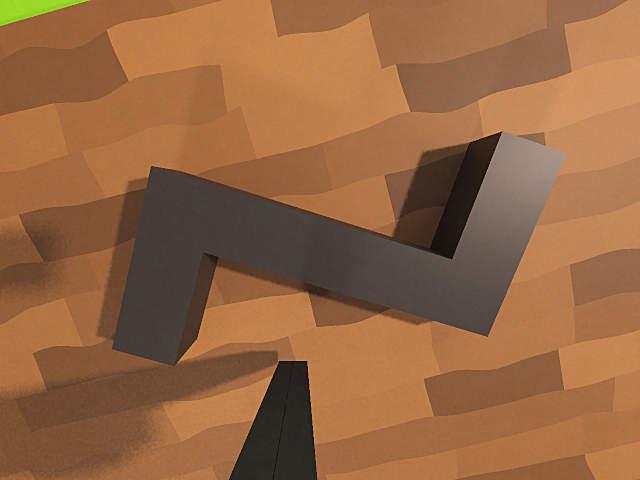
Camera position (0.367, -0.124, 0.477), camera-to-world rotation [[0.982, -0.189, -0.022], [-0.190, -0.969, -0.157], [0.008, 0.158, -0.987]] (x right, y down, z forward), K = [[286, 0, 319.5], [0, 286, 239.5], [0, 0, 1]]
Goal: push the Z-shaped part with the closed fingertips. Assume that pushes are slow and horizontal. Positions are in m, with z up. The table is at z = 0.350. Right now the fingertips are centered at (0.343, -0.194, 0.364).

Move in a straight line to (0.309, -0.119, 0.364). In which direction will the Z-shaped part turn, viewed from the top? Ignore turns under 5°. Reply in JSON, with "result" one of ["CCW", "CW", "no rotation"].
{"result": "CW"}

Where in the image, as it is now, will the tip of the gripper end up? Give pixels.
(170, 210)

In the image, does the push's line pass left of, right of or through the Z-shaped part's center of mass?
Left of it
